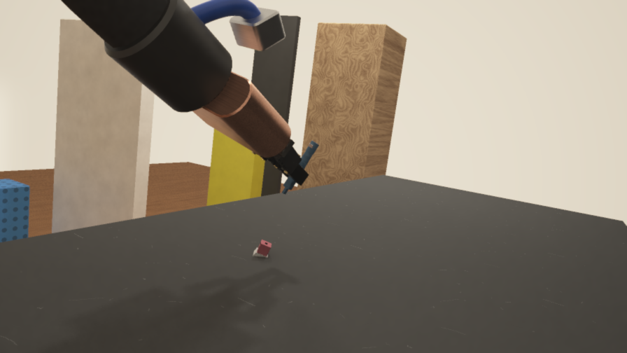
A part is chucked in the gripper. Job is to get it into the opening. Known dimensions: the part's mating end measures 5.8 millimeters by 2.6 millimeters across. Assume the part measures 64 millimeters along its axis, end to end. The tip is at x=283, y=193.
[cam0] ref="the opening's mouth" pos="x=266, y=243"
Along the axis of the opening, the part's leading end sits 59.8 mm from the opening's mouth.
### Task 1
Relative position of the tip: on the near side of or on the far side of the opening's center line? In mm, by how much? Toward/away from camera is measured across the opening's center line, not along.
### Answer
Unclear from this view: probably between 18.0 mm to the near side and 3.0 mm to the near side. I'd look again from closer, or from another side.
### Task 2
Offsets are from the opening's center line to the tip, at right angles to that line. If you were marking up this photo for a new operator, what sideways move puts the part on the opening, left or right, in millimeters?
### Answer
Right, 5.4 mm
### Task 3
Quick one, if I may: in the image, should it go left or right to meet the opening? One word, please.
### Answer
right
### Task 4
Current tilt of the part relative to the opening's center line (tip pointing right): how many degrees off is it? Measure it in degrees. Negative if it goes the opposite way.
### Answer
-8
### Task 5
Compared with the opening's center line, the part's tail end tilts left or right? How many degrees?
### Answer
8 degrees right
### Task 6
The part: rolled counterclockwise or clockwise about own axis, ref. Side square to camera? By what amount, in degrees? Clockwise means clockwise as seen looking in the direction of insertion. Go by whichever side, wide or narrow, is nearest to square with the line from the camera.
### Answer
Hard to tell from this view: somewhere between 89 degrees clockwise and 3 degrees clockwise. A closer look or another angle would help.
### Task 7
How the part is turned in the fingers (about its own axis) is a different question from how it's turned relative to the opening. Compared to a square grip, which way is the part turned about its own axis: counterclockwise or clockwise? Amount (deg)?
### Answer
Can't tell exactly from this view: somewhere between 54 degrees clockwise and 32 degrees counterclockwise. I'd look again from closer, or from another side.
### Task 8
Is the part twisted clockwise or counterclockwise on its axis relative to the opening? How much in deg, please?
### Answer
Unclear from this view: somewhere between 39 degrees clockwise and 47 degrees counterclockwise. A closer look or another angle would help.
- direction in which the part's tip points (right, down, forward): [-0.53, 0.84, 0.09]
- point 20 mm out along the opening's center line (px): x=273, y=227
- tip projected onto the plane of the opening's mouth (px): x=261, y=242
